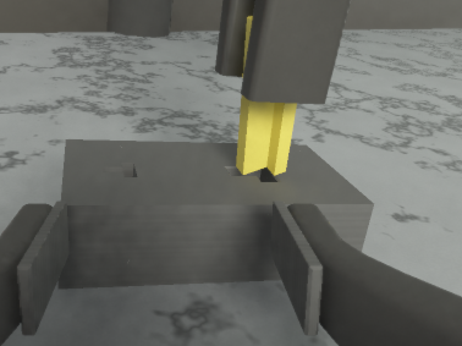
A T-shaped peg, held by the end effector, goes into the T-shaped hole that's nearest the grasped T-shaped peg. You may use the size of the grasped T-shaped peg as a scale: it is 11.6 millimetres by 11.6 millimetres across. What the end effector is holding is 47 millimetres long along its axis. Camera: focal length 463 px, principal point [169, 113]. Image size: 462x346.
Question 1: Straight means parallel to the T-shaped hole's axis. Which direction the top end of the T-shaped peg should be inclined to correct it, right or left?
It should be inclined to the right.
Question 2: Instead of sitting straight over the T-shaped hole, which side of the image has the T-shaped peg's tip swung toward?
Right
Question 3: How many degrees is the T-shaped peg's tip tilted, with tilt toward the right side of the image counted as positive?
2.6°
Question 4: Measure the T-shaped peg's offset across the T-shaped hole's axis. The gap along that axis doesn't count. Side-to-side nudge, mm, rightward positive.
-1.6 mm
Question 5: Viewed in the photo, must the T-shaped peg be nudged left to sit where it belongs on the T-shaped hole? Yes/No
Yes
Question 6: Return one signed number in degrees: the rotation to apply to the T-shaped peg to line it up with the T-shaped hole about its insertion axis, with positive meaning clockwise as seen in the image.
13.5
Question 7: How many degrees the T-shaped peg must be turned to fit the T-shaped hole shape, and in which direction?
13.5° clockwise
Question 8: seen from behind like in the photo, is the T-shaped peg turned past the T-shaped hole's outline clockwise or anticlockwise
anticlockwise
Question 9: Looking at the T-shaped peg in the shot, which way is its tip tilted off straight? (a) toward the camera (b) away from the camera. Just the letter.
b
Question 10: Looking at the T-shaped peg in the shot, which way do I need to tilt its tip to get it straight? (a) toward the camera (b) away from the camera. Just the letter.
a
